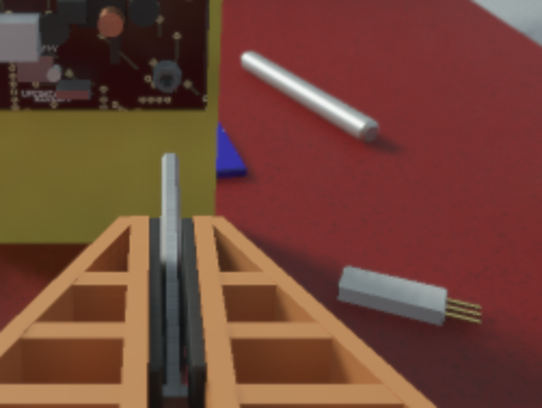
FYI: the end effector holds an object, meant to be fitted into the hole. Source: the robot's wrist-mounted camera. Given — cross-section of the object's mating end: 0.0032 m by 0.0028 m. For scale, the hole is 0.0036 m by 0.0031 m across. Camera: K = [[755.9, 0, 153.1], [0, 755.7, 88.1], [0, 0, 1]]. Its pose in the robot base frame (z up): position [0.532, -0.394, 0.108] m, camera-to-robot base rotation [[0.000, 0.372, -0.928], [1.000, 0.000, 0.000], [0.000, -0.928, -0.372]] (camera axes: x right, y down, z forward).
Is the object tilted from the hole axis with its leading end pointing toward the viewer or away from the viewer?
toward
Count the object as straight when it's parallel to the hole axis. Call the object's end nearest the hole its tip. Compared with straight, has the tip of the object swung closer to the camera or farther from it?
closer
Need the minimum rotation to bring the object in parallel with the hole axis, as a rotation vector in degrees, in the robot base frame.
[0, -6, 1]
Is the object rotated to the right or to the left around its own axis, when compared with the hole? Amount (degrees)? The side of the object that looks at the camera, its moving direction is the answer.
Hard to tell from this view: somewhere between 24° left and 14° right. A closer look or another angle would help.
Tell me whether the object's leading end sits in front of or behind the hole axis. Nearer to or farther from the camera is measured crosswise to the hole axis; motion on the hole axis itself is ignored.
behind
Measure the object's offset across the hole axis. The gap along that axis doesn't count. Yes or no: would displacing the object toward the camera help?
Yes
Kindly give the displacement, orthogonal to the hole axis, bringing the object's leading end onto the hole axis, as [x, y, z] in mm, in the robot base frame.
[0.0, -0.1, 3.3]
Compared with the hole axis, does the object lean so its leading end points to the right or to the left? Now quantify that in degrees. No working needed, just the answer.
right, 1°
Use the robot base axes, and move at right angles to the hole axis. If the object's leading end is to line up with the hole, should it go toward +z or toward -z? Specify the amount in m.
+z, 0.0033 m
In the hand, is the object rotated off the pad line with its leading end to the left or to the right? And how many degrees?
right, 1°
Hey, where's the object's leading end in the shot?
(170, 158)
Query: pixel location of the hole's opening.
(166, 80)
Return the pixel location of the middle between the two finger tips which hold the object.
(170, 245)
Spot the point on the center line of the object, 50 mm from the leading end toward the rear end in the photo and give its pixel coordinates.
(173, 377)
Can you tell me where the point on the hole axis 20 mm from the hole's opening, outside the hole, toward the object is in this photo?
(168, 117)
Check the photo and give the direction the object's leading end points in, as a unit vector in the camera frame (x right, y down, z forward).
[0.01, -0.47, 0.88]
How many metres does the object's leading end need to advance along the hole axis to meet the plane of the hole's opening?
0.0313 m
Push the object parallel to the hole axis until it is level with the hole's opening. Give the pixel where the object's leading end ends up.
(167, 94)
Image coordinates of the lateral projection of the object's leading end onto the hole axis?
(169, 142)
